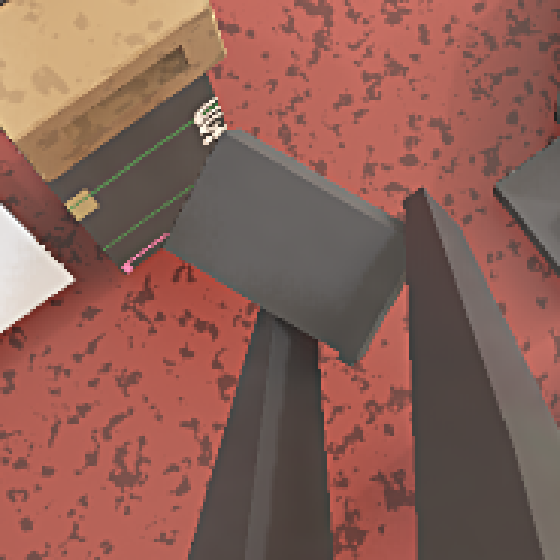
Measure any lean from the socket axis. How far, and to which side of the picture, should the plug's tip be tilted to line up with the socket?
21.6° to the right
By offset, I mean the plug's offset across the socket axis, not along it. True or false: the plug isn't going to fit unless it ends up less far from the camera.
True
